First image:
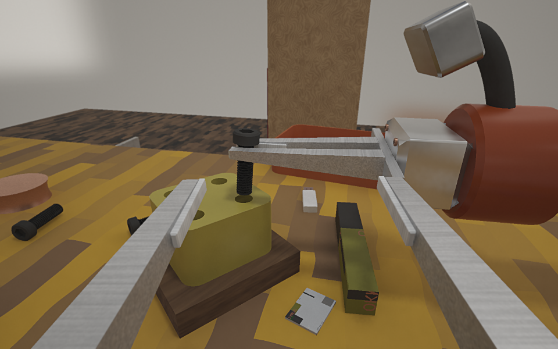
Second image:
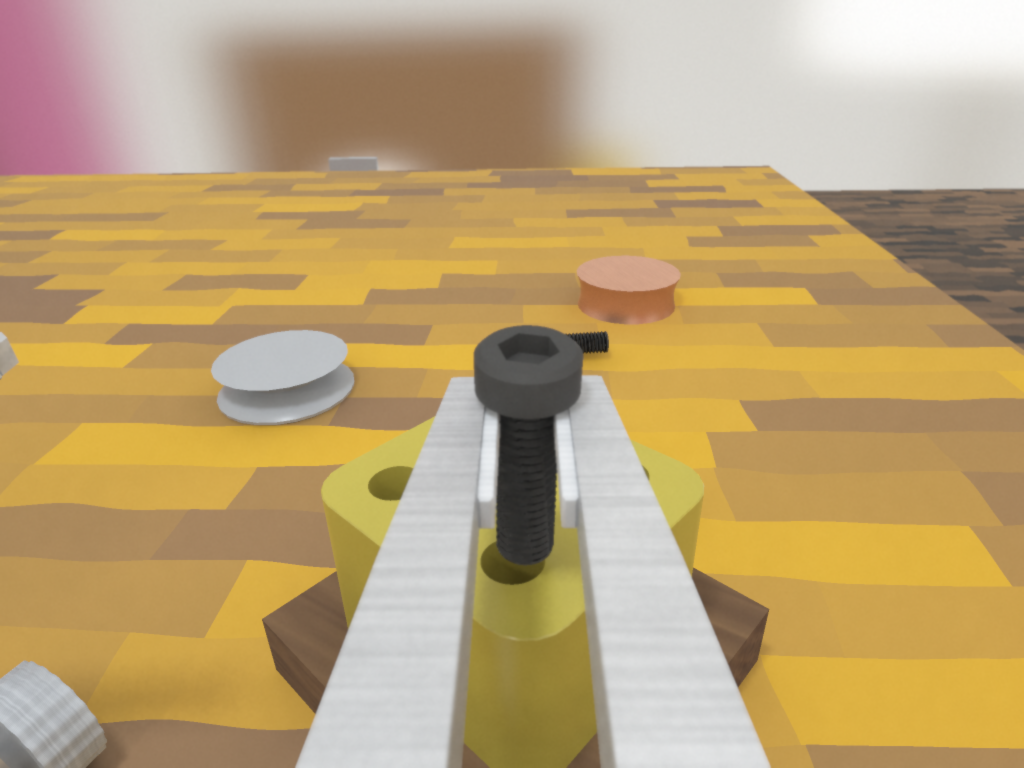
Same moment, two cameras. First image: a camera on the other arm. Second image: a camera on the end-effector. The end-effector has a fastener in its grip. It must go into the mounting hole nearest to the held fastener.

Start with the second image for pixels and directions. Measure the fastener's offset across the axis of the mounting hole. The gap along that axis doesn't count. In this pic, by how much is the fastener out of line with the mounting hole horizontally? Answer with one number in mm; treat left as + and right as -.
-3 mm
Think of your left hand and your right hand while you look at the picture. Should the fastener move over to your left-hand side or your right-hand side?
It should move over to the left-hand side.
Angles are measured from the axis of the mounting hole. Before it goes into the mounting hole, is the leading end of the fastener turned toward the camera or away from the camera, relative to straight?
away
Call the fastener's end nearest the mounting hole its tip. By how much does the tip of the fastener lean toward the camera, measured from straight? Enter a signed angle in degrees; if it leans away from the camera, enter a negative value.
-4°
